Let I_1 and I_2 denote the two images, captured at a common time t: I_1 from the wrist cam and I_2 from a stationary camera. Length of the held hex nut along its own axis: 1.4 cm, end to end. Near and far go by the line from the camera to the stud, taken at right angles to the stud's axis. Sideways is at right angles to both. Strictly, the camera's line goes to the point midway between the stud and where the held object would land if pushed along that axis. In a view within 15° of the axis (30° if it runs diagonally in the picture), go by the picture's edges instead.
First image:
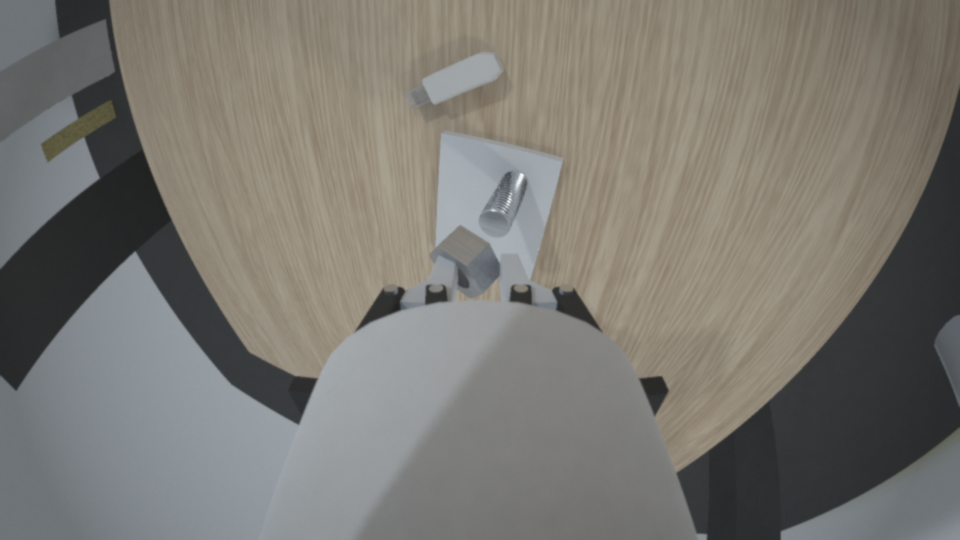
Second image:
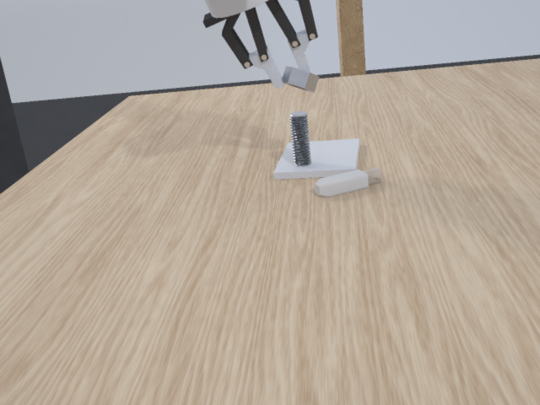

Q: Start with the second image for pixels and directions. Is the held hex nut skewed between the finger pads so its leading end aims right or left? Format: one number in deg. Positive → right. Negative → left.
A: -40
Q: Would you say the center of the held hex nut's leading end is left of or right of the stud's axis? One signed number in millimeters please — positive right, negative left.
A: +2
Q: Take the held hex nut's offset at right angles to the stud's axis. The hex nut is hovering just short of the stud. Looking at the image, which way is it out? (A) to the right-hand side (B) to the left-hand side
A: A
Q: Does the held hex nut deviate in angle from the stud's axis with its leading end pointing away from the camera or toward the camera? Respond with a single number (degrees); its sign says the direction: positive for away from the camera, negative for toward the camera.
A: -14
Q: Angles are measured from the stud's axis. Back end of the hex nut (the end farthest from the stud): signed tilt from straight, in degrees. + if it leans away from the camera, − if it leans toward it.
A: 14°
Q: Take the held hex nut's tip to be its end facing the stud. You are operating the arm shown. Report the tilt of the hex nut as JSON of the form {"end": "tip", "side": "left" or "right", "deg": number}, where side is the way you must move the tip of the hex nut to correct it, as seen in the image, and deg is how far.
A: {"end": "tip", "side": "right", "deg": 23}
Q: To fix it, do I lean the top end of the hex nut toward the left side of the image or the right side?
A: Left side
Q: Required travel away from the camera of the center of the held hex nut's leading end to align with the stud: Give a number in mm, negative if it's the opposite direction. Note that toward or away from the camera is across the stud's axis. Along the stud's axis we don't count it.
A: 0
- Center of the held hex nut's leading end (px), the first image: x=476, y=252
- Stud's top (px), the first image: x=494, y=224
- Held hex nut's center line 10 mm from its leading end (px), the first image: x=460, y=268
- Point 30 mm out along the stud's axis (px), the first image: x=473, y=264
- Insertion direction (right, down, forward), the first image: [0.30, -0.63, 0.72]
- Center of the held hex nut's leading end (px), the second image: x=297, y=87
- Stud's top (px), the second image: x=298, y=113
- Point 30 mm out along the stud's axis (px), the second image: x=294, y=78
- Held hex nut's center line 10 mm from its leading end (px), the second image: x=301, y=75
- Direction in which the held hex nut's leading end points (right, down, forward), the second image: [-0.30, 0.94, 0.12]
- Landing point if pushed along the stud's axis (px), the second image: x=299, y=113
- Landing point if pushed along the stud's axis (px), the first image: x=490, y=223
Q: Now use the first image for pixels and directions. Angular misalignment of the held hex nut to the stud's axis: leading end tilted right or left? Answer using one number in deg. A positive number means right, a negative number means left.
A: +16
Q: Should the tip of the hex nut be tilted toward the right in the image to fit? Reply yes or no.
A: no
